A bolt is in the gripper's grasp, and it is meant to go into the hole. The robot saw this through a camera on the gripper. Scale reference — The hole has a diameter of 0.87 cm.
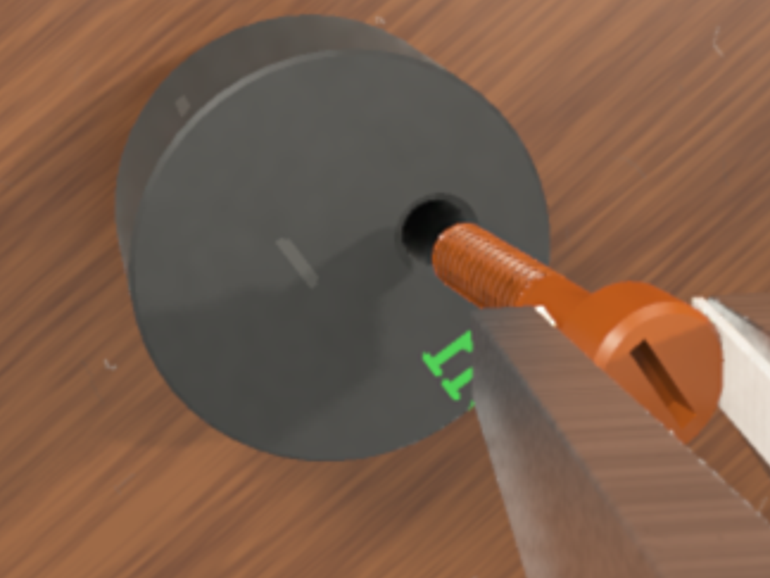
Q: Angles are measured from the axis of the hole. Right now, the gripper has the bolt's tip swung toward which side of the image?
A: Left
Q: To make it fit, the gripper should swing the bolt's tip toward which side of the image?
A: Right
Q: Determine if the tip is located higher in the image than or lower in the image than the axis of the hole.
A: higher
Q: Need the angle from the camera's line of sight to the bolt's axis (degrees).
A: 34
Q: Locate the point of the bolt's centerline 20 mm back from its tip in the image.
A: x=551, y=312
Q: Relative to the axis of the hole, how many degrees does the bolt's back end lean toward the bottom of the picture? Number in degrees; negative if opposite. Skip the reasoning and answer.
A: -1
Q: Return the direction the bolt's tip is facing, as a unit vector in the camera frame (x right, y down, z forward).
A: [-0.30, -0.14, 0.94]
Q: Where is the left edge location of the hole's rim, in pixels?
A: x=403, y=236
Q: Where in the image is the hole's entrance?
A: x=437, y=235
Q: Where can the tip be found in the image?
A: x=460, y=254
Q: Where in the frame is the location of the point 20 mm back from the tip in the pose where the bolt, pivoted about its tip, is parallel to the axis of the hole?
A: x=520, y=319
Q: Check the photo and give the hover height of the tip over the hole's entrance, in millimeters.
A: 9
